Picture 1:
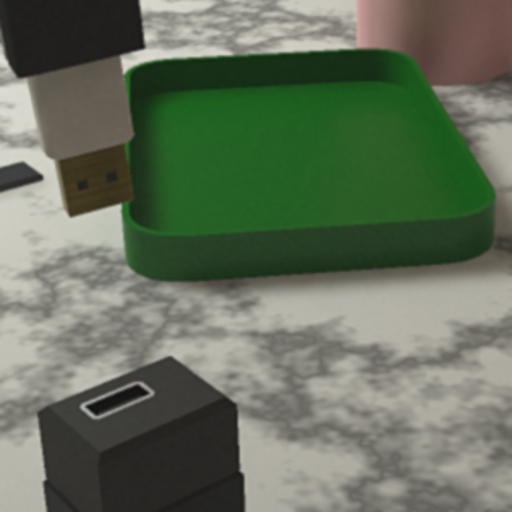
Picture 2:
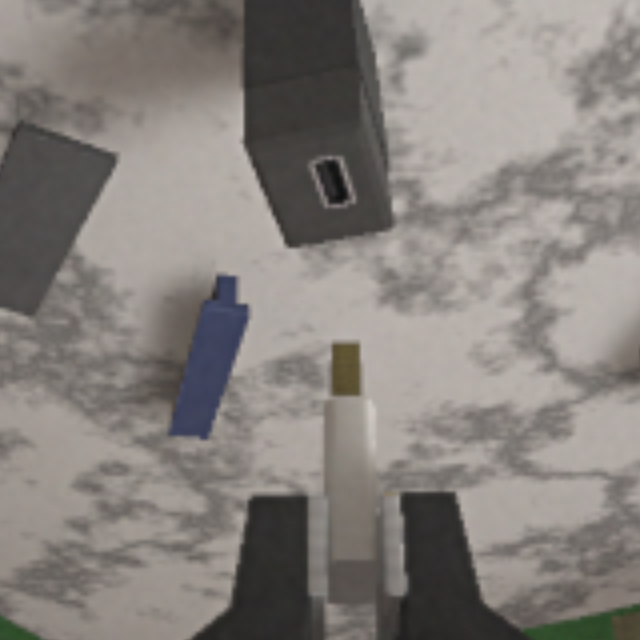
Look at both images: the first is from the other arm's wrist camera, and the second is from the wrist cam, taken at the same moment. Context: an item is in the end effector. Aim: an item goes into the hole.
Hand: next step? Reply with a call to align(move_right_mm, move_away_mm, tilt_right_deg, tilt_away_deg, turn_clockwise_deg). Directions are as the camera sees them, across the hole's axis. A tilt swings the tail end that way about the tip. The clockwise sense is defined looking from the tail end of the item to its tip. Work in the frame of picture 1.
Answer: align(0.0, 0.0, 4, 3, -15)
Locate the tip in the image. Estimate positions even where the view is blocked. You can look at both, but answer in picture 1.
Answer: (99, 204)
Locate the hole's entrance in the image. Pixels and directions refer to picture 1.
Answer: (117, 400)
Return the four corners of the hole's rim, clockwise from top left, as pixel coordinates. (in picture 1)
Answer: (83, 406), (138, 383), (151, 393), (96, 417)
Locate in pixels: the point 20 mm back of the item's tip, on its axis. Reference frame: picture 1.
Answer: (79, 101)
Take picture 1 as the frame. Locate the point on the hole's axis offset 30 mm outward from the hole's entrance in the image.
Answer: (104, 261)
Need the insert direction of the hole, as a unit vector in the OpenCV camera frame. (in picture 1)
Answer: [0.02, 0.90, 0.44]
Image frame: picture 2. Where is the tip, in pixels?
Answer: (344, 363)
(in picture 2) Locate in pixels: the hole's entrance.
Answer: (333, 182)
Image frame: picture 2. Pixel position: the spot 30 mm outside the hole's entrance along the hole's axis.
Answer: (341, 308)
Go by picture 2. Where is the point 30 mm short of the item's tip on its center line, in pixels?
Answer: (350, 524)
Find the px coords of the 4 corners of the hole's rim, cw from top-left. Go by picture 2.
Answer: (313, 162), (337, 157), (352, 201), (328, 205)
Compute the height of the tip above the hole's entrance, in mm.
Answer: 41.4 mm
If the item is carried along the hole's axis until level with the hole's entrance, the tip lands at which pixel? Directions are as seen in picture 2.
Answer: (333, 182)
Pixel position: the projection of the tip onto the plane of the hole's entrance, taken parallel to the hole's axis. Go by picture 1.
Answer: (117, 399)
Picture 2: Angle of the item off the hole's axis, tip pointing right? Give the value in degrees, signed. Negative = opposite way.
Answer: 1
